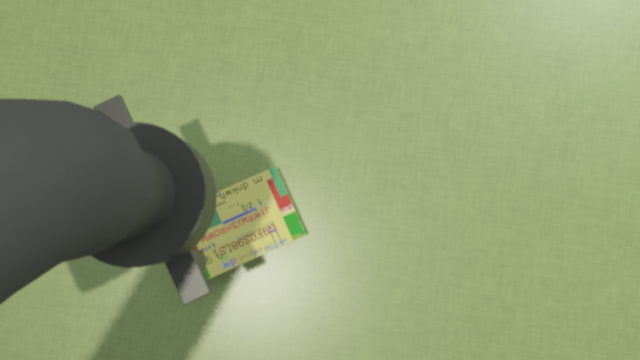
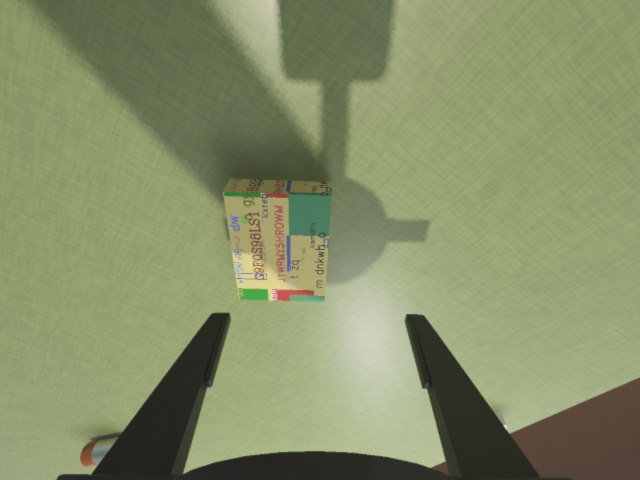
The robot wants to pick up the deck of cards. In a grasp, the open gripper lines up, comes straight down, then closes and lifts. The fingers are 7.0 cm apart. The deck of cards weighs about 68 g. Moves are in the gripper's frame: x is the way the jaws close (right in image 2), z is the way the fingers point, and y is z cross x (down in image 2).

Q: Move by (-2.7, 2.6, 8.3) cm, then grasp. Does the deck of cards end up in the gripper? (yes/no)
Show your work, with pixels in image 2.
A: Open fingertips: (223, 244) and (330, 245)
Their height above the table: 0.7 cm
Way in: clear.
The fingers overlap it by 1.0 cm from their tips.
Width at the pads: 5.9 cm
Once gripped, the pads press on it head-on.
Weight: about 68 g
Center of mass: (281, 245), 0.2 cm horizontally from the middle of where it's gripped
The pads can hold that.
Answer: yes
